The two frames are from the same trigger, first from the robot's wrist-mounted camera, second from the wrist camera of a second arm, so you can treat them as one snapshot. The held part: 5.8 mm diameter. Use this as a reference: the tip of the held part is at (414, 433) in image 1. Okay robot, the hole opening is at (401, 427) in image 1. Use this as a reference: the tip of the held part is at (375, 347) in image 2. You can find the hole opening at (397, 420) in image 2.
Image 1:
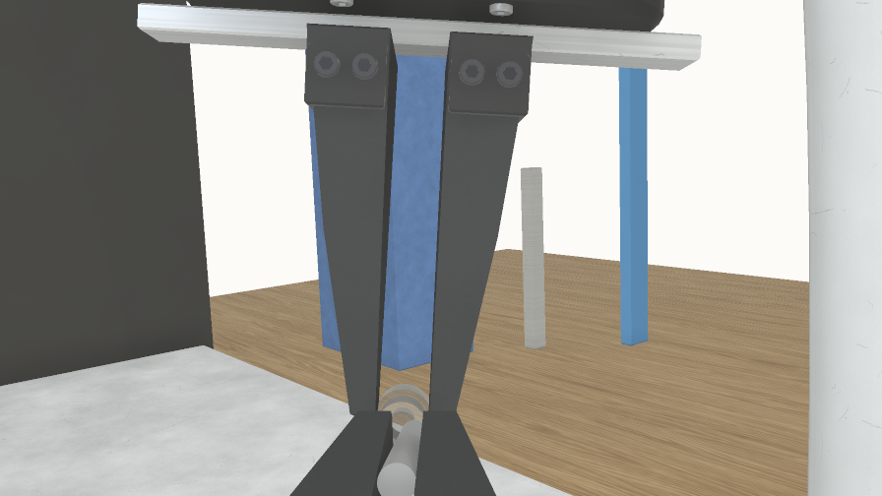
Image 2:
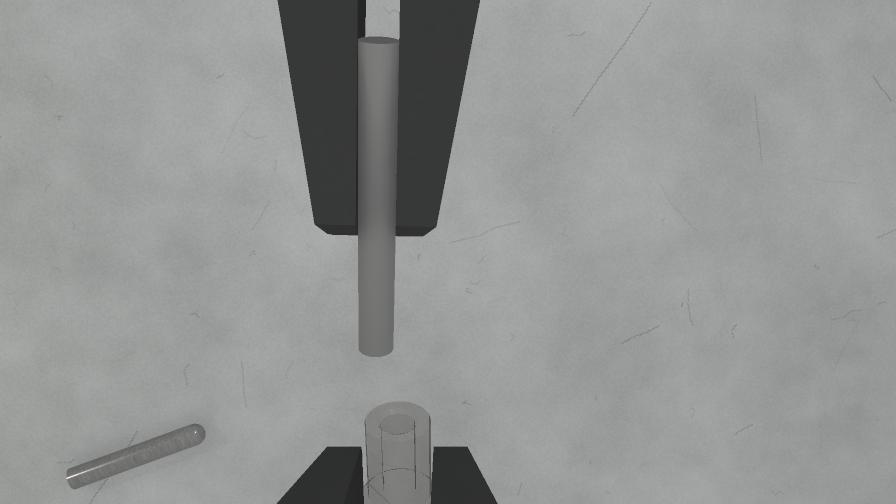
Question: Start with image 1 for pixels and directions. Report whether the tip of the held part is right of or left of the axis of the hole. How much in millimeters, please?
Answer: right, 3.3 mm
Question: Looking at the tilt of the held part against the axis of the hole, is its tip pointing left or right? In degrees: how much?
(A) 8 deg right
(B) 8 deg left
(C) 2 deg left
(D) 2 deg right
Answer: D
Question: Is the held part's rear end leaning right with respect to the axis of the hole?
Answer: no
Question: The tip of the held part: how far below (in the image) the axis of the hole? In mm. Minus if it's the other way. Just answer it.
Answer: -0.7
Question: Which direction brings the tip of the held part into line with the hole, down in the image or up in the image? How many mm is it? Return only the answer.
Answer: down, 0.7 mm
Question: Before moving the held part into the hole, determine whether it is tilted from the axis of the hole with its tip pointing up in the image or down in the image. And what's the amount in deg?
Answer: 0 deg
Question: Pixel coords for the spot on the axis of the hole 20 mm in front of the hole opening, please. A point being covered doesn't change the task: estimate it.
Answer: (398, 440)
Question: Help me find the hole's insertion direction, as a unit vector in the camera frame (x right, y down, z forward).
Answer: [-0.02, 0.09, 1.00]
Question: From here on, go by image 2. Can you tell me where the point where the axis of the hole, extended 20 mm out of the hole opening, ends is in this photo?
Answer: (395, 321)
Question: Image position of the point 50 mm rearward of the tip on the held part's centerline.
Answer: (378, 43)
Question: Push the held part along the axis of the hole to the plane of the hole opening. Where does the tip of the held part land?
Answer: (378, 423)
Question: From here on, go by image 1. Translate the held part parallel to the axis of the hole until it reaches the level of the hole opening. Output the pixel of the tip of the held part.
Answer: (415, 424)
